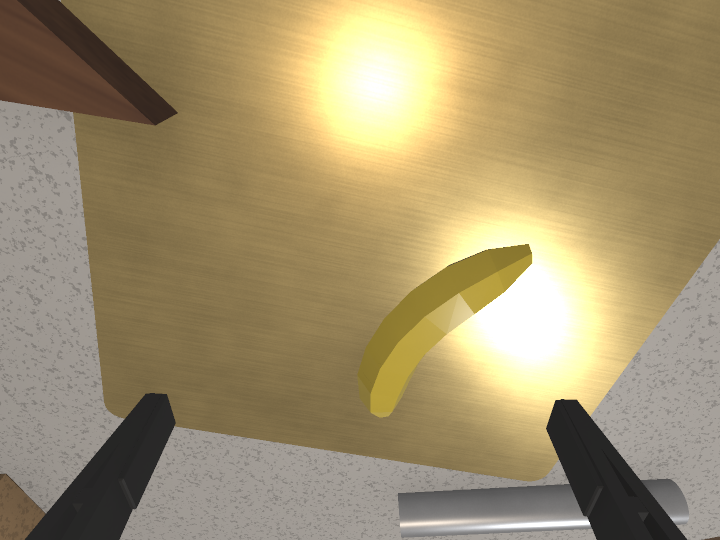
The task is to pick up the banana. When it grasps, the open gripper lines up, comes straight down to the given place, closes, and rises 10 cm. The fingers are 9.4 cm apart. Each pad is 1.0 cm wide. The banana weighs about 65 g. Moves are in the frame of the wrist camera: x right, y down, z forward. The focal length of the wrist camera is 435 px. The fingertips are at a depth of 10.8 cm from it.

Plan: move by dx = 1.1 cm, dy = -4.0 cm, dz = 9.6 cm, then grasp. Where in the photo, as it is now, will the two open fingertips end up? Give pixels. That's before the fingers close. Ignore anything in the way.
(283, 257) and (483, 260)

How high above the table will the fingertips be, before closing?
1.6 cm

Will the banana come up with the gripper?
No

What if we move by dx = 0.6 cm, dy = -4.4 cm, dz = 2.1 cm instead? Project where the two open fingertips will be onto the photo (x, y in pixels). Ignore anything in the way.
(223, 237) and (540, 241)

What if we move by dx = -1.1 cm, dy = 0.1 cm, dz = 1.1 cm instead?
(149, 400) and (493, 405)

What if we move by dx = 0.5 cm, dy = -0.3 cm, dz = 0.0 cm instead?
(191, 394) and (569, 400)

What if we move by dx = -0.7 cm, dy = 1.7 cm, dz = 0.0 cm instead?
(144, 476) and (522, 482)
